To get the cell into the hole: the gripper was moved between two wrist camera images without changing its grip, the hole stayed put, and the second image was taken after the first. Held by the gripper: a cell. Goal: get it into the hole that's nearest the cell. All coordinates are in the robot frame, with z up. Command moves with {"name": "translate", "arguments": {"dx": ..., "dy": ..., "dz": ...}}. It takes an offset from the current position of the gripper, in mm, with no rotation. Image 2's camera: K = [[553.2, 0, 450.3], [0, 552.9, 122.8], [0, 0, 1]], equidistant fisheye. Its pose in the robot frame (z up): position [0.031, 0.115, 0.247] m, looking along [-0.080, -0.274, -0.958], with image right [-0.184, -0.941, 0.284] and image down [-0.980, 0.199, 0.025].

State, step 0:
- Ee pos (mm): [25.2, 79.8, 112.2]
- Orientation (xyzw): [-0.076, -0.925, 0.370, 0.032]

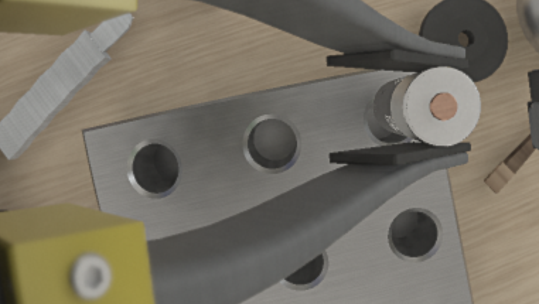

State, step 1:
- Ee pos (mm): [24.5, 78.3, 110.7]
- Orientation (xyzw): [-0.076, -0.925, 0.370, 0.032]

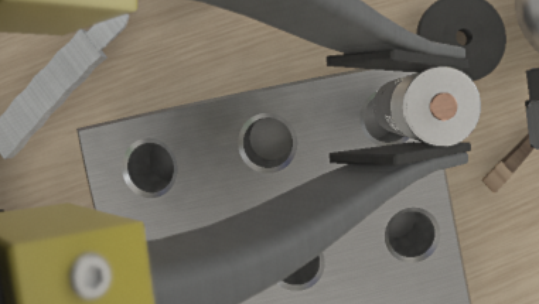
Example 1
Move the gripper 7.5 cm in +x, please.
{"name": "translate", "arguments": {"dx": 75.0, "dy": 0.0, "dz": 0.0}}

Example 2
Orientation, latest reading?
[-0.076, -0.925, 0.370, 0.032]
